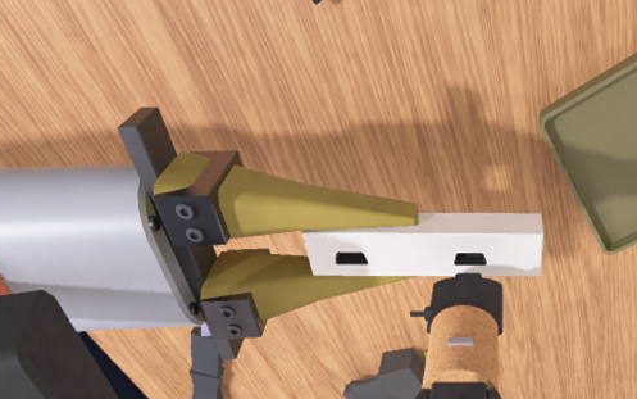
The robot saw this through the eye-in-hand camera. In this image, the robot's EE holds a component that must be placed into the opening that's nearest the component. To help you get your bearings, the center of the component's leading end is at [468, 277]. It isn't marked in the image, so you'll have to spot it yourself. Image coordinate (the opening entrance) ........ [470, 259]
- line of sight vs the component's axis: 33°
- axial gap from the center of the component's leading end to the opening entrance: 7.3 mm
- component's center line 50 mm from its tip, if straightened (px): [461, 373]
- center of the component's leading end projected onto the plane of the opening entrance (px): [469, 266]
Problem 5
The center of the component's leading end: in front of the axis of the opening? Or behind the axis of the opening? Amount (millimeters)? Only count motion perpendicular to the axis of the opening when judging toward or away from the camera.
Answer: behind, 3.0 mm
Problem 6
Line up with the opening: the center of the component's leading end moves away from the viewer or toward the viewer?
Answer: toward
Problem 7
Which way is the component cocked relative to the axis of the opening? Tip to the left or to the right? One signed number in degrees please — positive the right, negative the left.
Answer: 0
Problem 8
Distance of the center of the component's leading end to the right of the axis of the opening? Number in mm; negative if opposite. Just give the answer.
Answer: -0.1
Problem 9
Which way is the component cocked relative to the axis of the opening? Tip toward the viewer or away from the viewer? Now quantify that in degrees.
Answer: 0°
